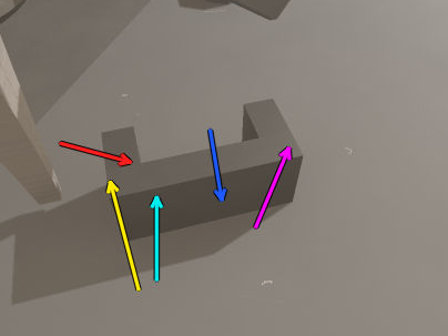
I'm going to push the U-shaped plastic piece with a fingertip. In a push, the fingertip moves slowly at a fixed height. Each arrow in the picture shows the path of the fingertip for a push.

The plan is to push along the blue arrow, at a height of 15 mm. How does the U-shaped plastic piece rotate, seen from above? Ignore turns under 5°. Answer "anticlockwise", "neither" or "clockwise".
clockwise
